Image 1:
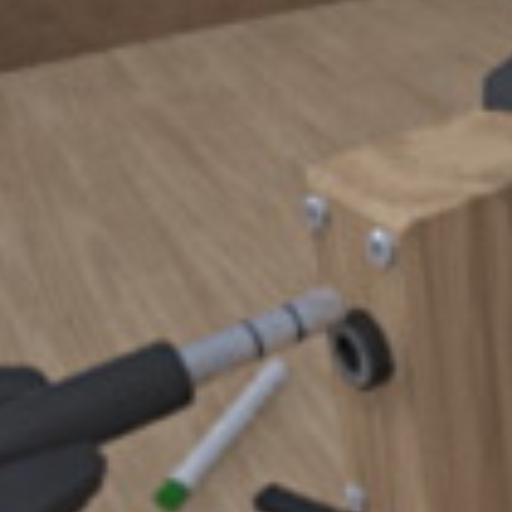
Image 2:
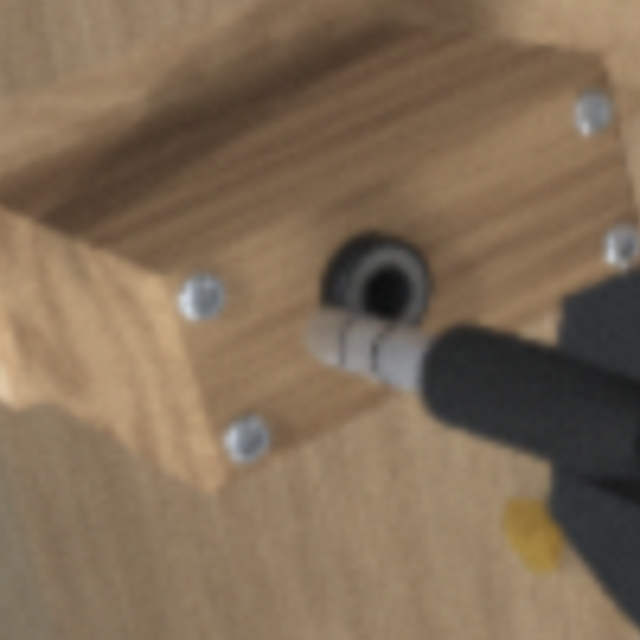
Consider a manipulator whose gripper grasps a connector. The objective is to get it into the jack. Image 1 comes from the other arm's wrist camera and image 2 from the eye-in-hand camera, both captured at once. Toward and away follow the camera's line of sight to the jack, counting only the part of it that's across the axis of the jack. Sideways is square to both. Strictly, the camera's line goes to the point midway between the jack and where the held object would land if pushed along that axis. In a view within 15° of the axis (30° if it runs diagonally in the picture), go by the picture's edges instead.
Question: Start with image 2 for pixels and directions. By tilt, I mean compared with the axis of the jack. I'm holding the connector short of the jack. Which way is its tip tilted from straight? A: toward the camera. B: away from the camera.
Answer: B

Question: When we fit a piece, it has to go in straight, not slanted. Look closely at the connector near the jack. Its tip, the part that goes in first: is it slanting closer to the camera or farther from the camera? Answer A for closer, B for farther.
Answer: B

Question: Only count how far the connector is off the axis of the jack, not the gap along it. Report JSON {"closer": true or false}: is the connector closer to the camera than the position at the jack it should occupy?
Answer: {"closer": true}

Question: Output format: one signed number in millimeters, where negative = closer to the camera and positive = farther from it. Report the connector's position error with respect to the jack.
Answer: -6.3

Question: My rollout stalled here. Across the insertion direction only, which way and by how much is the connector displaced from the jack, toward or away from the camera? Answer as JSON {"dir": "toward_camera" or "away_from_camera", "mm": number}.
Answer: {"dir": "toward_camera", "mm": 6.3}

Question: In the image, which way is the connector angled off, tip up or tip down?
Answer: Tip down

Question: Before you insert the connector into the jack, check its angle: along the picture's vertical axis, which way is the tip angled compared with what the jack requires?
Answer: Down

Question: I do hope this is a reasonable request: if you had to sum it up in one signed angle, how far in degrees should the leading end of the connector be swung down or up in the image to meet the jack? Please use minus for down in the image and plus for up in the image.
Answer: +2.3°

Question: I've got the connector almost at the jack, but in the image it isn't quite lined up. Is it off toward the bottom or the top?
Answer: bottom

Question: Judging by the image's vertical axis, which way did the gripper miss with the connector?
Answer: Down
